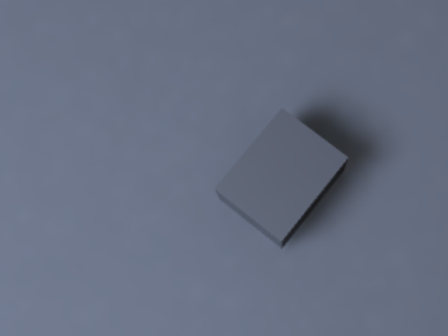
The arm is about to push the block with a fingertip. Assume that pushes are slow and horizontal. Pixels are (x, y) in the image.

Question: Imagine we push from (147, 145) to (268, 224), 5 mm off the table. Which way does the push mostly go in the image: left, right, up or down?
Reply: right

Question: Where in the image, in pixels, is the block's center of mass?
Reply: (282, 179)

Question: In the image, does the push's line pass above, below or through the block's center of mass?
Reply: Below it

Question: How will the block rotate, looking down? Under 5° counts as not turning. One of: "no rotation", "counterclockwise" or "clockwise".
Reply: counterclockwise
